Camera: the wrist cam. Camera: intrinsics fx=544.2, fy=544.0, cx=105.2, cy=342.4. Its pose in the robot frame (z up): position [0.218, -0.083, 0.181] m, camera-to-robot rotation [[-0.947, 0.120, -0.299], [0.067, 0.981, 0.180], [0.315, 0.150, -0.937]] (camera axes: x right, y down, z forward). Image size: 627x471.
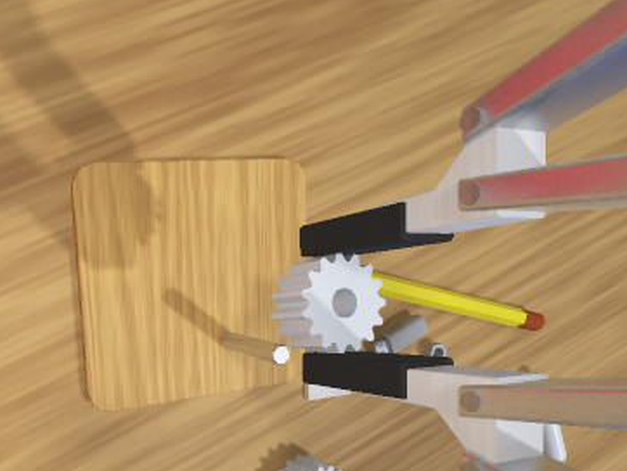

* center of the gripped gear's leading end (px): (310, 305)
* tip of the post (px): (281, 355)
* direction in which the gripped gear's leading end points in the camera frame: [-0.29, -0.01, 0.96]
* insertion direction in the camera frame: [-0.31, -0.15, 0.94]
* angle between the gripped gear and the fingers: 3.1°
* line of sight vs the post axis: 37.7°
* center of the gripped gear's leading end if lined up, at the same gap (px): (318, 365)
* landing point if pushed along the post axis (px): (273, 301)
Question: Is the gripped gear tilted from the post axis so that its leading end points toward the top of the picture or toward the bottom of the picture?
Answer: down
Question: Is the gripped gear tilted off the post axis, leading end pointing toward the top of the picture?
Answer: no
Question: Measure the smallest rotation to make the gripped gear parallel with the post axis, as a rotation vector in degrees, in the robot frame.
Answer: [-8, -1, 0]
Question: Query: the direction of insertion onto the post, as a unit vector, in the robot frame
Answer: [0.00, 0.00, -1.00]
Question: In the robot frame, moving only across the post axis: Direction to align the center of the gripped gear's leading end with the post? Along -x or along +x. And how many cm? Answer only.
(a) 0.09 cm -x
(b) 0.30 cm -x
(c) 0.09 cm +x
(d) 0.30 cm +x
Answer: b
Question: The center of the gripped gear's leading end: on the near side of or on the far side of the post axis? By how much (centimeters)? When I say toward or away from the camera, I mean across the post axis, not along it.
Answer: 0.84 cm to the near side
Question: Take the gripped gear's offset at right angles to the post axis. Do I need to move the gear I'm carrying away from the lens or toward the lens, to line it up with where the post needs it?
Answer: I need to move it away from the lens.
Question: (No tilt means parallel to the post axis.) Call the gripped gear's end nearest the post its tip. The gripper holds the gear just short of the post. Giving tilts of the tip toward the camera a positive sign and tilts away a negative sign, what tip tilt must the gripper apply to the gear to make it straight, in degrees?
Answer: +3.0°
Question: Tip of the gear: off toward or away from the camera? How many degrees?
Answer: Away, 3.0°
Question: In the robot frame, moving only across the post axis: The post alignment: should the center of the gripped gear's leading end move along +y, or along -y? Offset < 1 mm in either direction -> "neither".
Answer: +y
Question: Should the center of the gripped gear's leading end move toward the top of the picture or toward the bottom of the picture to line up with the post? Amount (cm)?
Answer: 1.80 cm down
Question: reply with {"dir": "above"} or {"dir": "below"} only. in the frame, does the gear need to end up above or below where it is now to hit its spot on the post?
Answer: {"dir": "below"}
